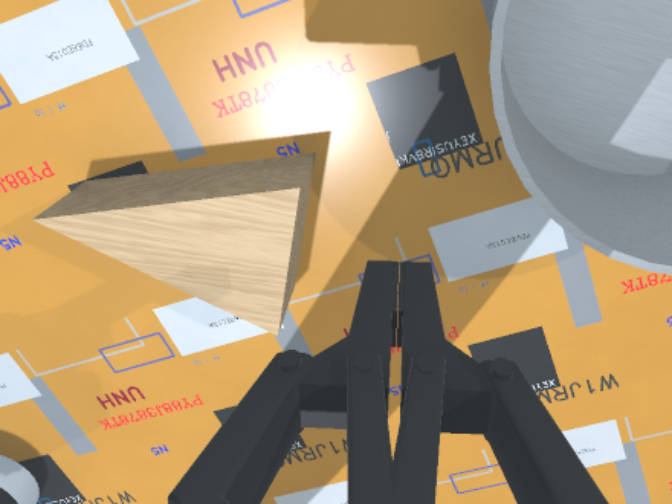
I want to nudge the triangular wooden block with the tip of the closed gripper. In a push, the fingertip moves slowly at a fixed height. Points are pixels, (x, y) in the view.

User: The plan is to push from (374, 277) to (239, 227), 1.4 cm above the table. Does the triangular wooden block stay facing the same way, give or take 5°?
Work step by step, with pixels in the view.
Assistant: In the view, it goes mostly left.
The center of mass is at (219, 228). Projected to the push's height, it's at (223, 222).
The push's line passes through the center of mass.
Pushing left, through the center of mass, slides it with almost no turn.
Answer: Yes
